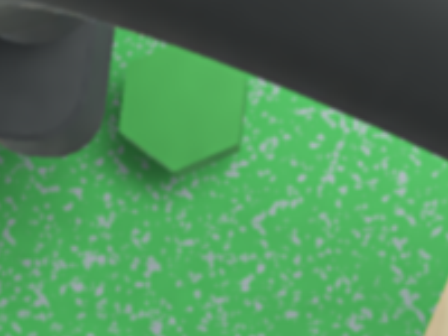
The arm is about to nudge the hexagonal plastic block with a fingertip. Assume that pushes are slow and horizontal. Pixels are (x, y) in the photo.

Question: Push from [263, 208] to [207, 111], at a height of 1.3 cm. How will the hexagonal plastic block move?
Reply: It slides, and turns counterclockwise by about 25° (seen from above).
